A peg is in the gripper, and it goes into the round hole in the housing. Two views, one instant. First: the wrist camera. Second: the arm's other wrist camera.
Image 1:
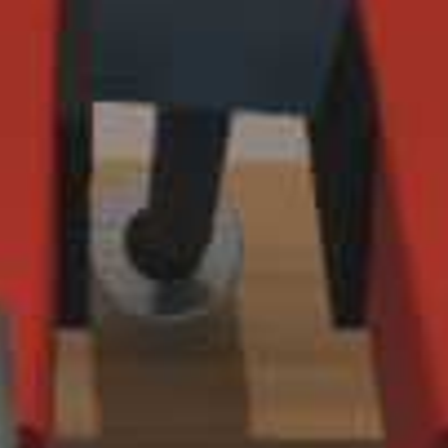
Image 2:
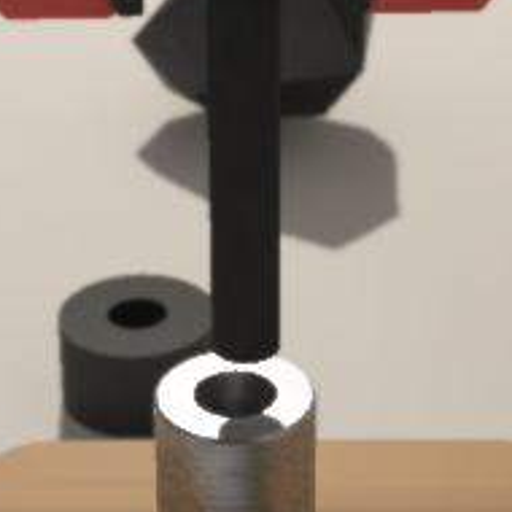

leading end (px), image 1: [178, 230]
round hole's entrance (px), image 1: [165, 242]
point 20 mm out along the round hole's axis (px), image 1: [174, 163]
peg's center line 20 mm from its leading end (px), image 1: [189, 149]
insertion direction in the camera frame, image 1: [-0.01, 0.52, 0.85]
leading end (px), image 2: [246, 345]
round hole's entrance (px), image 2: [235, 393]
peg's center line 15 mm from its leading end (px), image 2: [244, 188]
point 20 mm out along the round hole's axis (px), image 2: [232, 186]
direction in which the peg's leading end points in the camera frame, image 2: [0.00, 0.94, 0.34]
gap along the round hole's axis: 5.2 mm
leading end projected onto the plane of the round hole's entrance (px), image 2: [246, 397]
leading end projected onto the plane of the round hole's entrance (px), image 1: [176, 249]
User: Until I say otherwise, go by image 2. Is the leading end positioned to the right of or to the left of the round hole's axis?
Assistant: right
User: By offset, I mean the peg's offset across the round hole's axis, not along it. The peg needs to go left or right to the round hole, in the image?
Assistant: Left
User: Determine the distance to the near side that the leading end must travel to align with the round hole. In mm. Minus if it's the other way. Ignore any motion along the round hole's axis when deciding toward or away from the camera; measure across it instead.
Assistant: -0.7
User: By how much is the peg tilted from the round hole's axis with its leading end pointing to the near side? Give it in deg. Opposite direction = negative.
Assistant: 0
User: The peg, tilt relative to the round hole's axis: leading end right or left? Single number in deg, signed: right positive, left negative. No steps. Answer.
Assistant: 0
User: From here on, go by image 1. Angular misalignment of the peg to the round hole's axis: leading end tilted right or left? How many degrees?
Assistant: 0°
